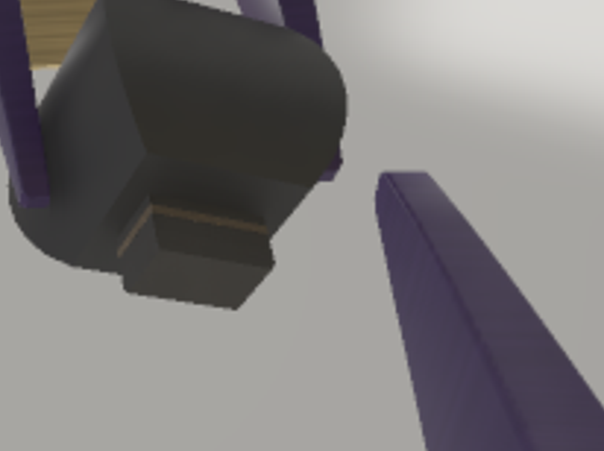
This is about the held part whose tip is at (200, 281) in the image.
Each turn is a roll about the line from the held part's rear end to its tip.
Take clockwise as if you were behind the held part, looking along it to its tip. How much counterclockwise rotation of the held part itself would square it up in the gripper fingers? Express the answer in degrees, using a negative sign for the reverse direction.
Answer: -17
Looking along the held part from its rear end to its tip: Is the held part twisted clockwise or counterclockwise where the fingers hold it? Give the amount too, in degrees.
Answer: Counterclockwise, 17°
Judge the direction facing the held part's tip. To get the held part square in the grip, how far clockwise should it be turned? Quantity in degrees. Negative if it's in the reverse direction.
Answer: -17
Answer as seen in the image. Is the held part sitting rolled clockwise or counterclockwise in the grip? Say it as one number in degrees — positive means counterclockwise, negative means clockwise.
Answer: -17
